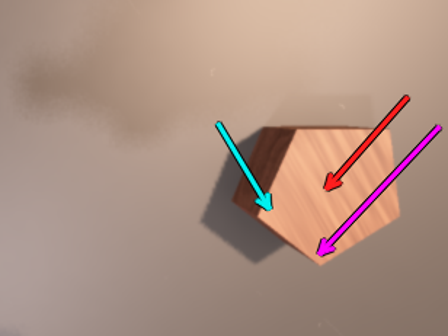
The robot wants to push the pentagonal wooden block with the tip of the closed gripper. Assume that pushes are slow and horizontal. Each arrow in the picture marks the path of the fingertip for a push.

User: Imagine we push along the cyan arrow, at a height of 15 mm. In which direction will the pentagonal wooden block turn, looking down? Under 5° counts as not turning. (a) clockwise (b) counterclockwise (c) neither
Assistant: b
